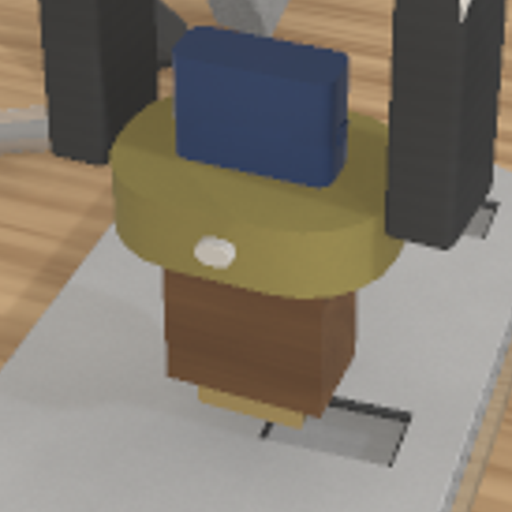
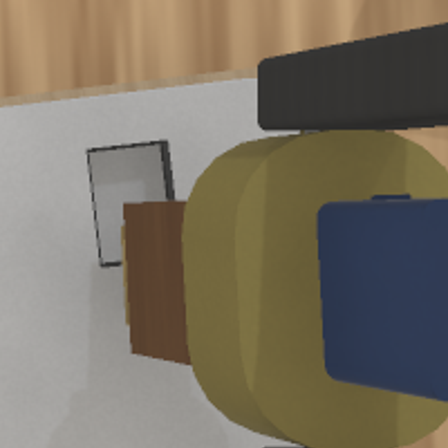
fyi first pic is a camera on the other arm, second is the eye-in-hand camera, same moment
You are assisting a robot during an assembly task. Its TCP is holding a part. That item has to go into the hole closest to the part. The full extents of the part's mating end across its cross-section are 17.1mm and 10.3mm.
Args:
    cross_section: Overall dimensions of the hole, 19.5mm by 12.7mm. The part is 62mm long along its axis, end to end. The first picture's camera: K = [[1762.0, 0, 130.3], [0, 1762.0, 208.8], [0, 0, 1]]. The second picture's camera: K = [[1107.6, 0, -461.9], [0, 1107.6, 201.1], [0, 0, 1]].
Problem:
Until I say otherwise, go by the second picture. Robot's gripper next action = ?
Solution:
Tilt the part's back end 5° toward the viewer, pivoting on its tip. Turn it 4° anticlockwise, as seen from its back end. Shift the part 12 mm toward the top of the picture and 2 mm toward the viewer. Then guide it straight in.

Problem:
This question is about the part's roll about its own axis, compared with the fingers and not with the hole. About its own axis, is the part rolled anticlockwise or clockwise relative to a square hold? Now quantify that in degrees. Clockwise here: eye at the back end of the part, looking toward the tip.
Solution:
3° anticlockwise

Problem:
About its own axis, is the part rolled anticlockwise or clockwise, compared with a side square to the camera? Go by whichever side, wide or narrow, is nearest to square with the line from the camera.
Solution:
Anticlockwise
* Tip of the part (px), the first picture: (261,396)
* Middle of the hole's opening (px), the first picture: (336,425)
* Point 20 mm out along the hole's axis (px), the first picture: (342,318)
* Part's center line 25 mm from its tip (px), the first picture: (261,269)
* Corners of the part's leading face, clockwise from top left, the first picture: (225,364), (321,389), (299,429), (201,402)
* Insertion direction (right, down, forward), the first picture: [0.02, 0.86, 0.51]
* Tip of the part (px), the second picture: (151,274)
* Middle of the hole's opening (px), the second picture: (134,203)
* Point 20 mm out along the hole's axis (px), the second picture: (197,203)
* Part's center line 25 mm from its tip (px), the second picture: (250,282)
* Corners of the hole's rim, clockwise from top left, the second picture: (90,152), (164,143), (178,255), (103,263)
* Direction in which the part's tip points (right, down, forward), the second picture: [-0.04, 0.02, 1.00]
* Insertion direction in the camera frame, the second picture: [0.04, 0.00, 1.00]
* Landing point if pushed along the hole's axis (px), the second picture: (143,273)
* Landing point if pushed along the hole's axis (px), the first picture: (261,409)

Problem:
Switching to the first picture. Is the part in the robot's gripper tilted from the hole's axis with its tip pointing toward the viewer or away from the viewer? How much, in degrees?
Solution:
5° away

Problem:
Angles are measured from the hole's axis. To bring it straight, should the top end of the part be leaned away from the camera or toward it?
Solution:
Lean it 5 degrees away from the camera.
